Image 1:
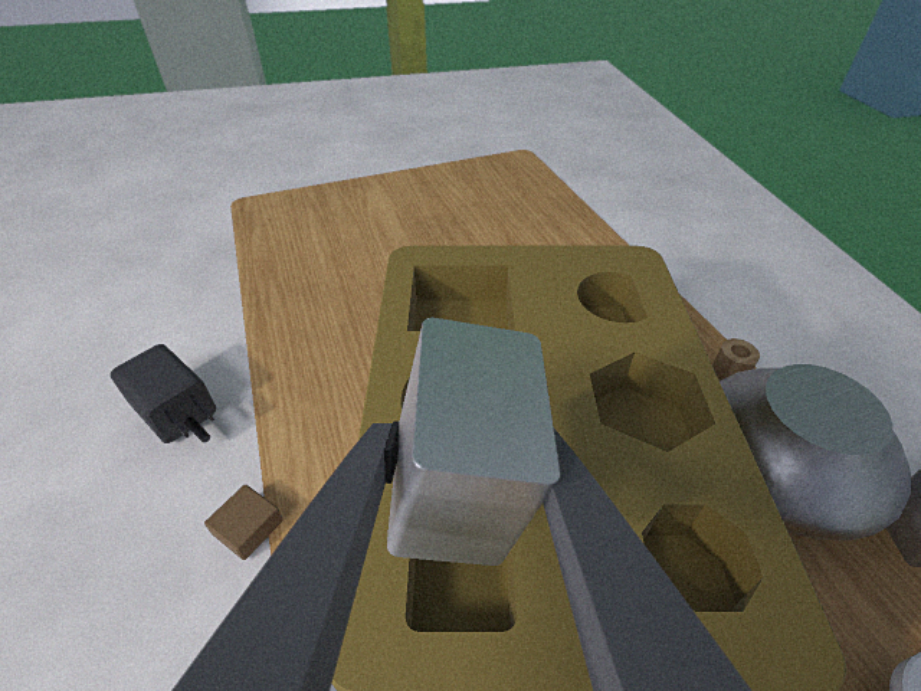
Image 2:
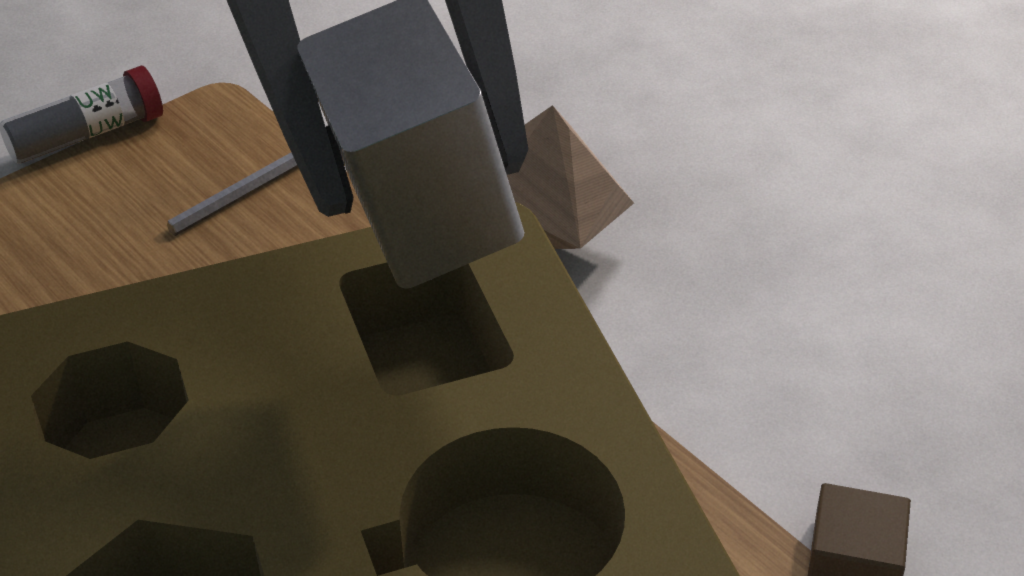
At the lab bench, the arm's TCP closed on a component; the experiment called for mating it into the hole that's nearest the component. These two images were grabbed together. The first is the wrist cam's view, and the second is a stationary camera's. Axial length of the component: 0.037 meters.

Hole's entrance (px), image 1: (460, 554)
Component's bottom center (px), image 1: (448, 483)
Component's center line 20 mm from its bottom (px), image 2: (409, 134)

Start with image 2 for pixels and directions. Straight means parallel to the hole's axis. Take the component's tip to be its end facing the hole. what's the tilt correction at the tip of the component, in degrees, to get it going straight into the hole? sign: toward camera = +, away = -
+3°

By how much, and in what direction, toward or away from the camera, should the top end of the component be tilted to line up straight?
3° away from the camera
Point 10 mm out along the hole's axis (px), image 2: (421, 284)

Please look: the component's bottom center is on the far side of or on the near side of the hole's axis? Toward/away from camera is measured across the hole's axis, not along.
Near side

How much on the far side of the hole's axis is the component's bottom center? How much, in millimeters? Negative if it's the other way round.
-2.2
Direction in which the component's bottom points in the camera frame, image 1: [-0.22, 0.69, 0.69]
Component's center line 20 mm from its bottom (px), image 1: (466, 438)

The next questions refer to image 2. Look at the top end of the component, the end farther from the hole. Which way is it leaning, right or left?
Left
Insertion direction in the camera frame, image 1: [0.00, 0.72, 0.70]
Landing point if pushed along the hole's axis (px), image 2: (442, 324)
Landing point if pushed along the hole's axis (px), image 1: (450, 543)
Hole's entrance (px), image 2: (424, 318)
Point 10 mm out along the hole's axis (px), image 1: (460, 538)
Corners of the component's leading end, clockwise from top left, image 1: (400, 413), (497, 426), (505, 567), (385, 556)

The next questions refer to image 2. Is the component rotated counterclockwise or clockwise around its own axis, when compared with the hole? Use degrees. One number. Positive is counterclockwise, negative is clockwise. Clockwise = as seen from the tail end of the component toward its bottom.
0

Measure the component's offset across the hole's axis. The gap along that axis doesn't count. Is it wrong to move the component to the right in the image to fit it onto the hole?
Yes
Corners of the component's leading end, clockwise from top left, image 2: (349, 177), (466, 128), (528, 238), (400, 292)
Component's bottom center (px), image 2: (435, 206)
